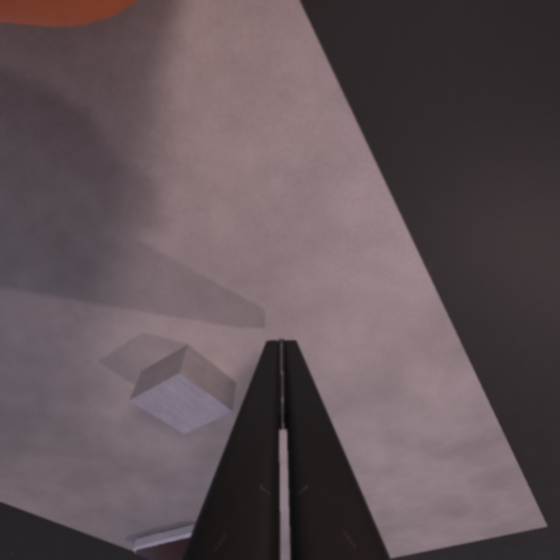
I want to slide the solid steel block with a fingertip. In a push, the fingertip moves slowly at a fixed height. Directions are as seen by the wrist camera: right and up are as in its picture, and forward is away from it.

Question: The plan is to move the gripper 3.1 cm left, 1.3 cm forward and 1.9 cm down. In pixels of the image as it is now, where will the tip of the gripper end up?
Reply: (204, 386)

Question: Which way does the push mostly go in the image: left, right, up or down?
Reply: left

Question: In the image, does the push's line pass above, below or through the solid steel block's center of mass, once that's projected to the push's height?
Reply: Through it

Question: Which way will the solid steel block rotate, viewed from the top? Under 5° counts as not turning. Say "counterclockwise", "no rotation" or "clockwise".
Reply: no rotation
